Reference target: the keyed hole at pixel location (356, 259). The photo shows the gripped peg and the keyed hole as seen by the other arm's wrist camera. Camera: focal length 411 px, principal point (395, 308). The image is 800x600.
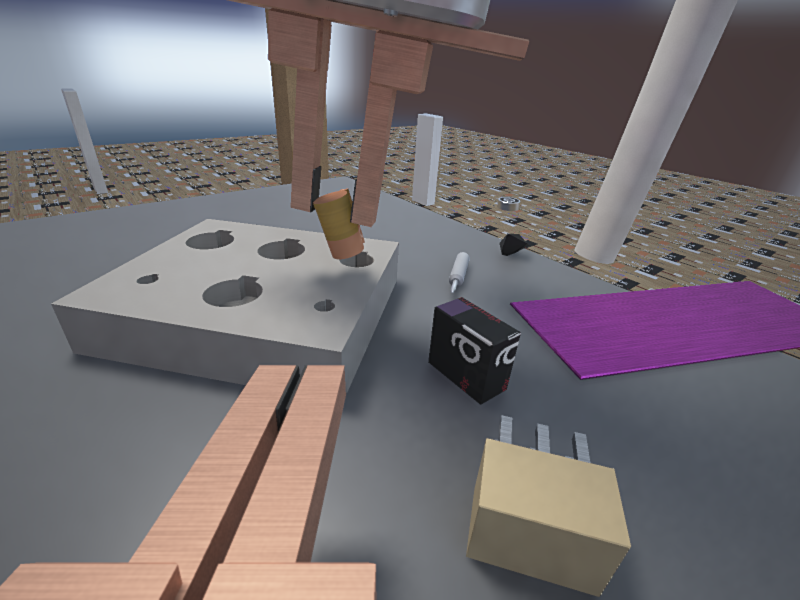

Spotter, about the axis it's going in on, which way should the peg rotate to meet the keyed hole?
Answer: Counterclockwise

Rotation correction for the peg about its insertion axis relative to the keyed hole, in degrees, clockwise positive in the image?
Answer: -25

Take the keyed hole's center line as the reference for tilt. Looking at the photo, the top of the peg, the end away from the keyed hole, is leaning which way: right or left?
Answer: left

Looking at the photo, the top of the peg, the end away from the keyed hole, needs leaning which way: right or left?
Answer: right

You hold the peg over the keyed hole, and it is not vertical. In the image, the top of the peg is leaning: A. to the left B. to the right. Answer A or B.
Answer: A

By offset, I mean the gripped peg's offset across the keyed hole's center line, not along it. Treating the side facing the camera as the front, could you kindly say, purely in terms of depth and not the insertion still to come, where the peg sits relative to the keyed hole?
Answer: In front of it

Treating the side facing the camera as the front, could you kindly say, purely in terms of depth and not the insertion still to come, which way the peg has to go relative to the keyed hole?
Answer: Toward the back

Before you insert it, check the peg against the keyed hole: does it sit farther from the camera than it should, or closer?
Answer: Closer

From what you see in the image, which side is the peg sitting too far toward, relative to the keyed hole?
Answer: The left

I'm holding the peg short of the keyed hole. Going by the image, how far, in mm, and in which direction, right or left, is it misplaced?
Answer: 4 mm, left
